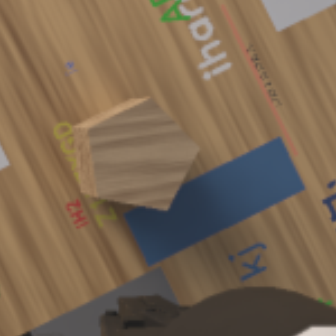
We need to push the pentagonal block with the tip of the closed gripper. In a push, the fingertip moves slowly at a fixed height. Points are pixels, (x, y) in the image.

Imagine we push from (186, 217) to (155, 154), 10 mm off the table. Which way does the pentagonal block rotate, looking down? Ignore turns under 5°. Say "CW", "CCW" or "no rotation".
CCW
